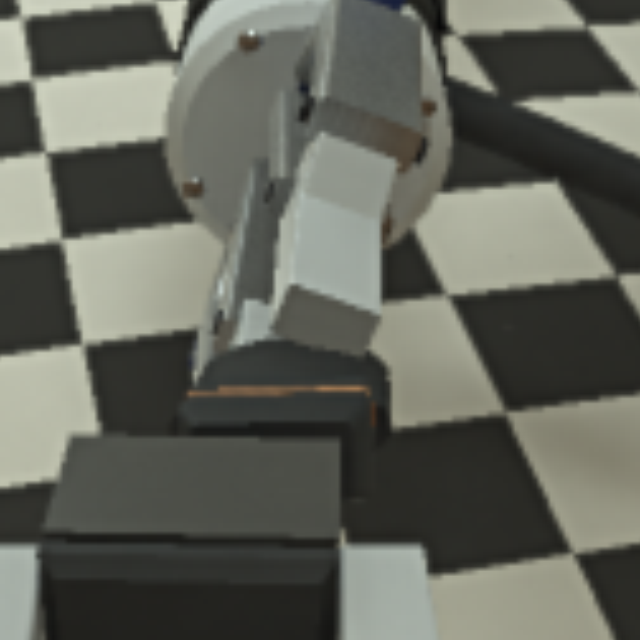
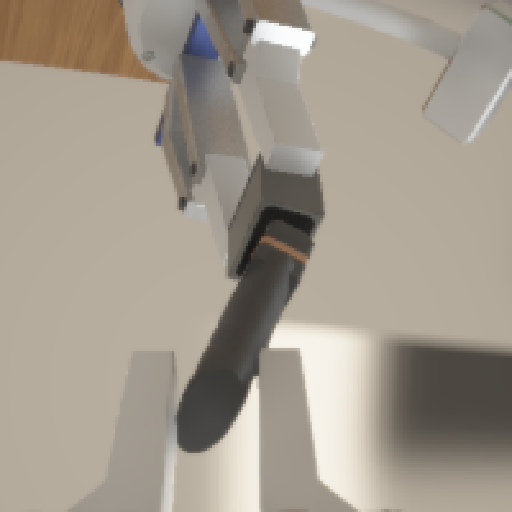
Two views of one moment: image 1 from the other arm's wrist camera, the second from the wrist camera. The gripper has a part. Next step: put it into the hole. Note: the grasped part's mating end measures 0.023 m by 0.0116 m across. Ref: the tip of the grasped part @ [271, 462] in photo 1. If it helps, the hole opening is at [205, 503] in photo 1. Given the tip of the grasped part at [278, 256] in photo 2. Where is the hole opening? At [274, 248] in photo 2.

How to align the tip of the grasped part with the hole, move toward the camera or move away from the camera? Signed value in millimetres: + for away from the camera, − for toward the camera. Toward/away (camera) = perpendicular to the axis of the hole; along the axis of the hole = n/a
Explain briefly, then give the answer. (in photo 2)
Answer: Photo 2: tip at [278, 256], hole at [274, 248]
Photo 1: tip at [271, 462], hole at [205, 503]
Let g be the gap along the axis, d the offset away from photo 2's camera, and s the offset to the right in photo 2
s ≈ 1.1 mm
In photo 2 it looks 1.9 mm out along the axis: 0.63 g + 0.77 d = 1.9
In photo 1 it looks 6.8 mm across the axis (right is positive): -0.97 d + 0.25 s = 6.8
Solving: g = 11.2 mm, d = -6.7 mm
Answer: +6.7

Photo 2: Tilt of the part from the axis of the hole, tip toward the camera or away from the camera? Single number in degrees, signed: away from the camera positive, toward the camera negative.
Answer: +8

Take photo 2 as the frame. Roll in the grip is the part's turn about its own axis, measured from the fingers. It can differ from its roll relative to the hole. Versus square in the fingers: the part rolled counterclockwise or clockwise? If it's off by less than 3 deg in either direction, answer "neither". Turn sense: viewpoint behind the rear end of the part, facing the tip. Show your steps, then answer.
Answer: Across its tip, its midline runs from [261, 247] to [296, 265]
Square in the fingers, that would run from [260, 253] to [297, 258]
So it's rolled about 24° clockwise
Answer: clockwise

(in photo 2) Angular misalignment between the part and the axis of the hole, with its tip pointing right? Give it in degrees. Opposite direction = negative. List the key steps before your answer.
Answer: Tip at [278, 256]
50 mm back along its center line: [217, 389]
If it were straight, that would be at [286, 418]
The difference has a component of 66.6 px left
At about 5.08 px/mm, that's 66.6 / 5.08 = 13.1 mm
Its rear end leans asin(13.1 / 50) = 15° that way, so its tip points right
Answer: +15

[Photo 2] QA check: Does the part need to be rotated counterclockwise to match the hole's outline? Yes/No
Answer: Yes

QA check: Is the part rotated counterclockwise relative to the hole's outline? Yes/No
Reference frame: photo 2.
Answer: No

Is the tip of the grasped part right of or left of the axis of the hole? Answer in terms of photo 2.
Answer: right
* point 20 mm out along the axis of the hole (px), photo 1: [217, 412]
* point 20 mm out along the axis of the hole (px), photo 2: [276, 300]
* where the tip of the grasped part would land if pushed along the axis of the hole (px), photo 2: [277, 227]
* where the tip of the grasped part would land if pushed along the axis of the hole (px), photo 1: [267, 516]

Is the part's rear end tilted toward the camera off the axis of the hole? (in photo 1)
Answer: no

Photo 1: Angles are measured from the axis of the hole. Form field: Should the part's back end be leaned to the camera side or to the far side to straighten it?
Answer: The back end should be leaned 17° to the camera side.
